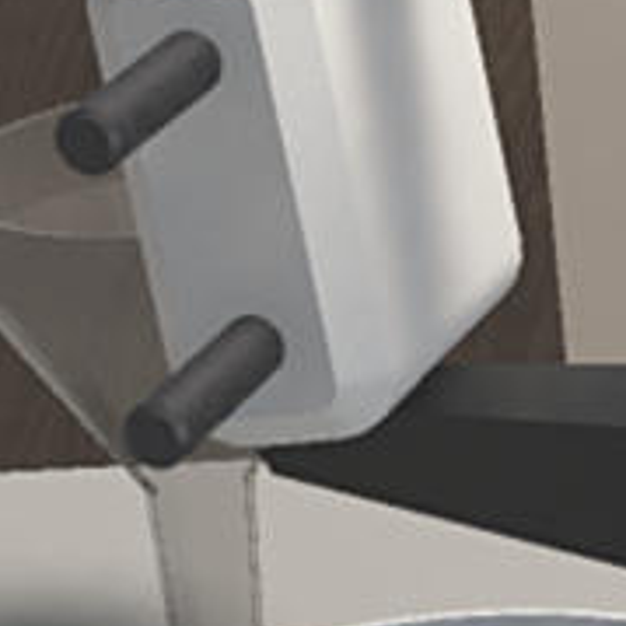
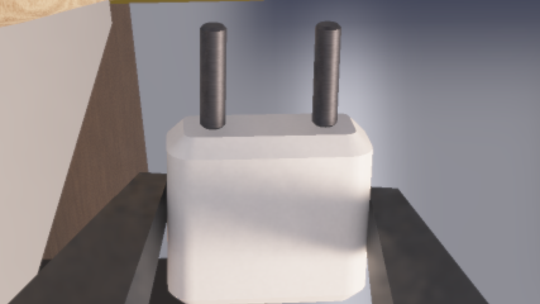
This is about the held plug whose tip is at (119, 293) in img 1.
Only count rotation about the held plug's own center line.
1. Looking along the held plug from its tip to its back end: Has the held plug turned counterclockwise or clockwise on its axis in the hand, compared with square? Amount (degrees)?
7.7° counterclockwise

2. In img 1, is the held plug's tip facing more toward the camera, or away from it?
toward
